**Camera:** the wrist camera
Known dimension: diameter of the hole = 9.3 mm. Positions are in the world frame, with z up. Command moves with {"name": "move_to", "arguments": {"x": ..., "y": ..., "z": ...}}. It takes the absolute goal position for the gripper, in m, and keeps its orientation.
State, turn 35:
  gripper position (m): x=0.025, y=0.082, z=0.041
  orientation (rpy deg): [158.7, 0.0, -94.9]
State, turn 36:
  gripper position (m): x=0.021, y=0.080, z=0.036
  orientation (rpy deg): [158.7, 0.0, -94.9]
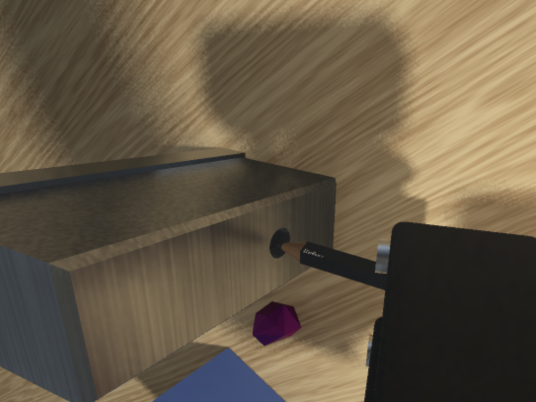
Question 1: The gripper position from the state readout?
x=0.021, y=0.080, z=0.036

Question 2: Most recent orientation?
[158.7, 0.0, -94.9]
